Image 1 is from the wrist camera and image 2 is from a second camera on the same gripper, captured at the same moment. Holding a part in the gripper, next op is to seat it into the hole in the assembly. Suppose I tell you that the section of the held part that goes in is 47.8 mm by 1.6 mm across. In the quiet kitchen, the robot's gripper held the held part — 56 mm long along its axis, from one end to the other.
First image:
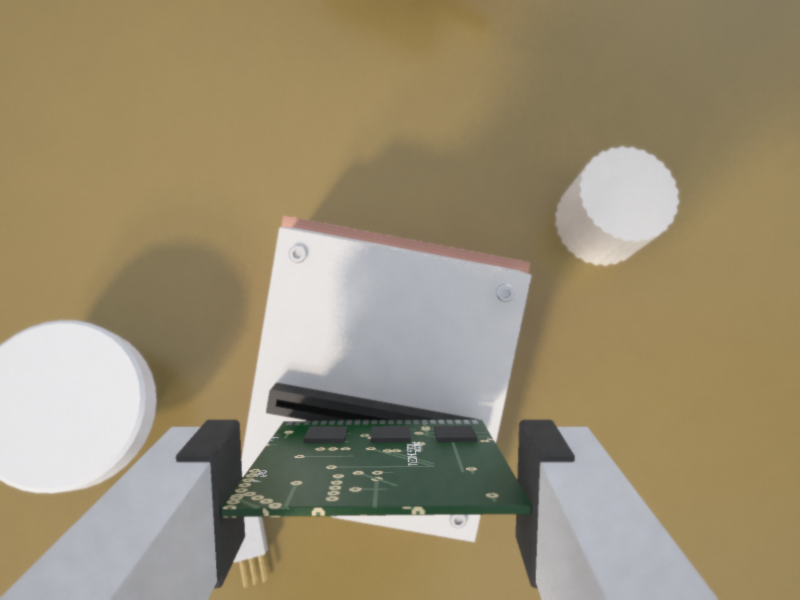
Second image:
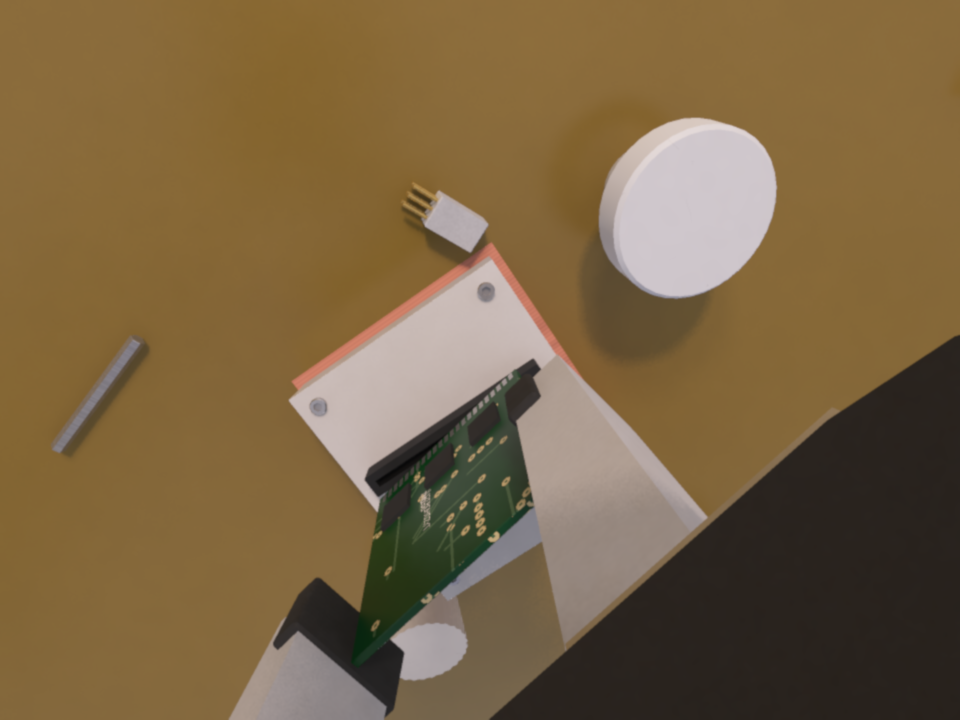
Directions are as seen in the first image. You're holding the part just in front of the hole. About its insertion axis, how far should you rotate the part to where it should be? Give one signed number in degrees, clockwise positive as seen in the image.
+11°
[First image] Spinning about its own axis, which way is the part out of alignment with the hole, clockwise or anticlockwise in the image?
It's out anticlockwise.
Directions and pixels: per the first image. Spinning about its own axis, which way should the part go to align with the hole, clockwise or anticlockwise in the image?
It should go clockwise.
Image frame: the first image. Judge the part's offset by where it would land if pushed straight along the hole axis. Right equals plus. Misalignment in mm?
2.2 mm
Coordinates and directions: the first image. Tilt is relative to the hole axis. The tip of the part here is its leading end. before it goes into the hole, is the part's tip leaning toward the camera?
no
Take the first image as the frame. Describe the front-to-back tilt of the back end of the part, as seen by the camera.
Leaning toward the camera
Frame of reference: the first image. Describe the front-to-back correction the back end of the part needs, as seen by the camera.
Leaning away from the camera
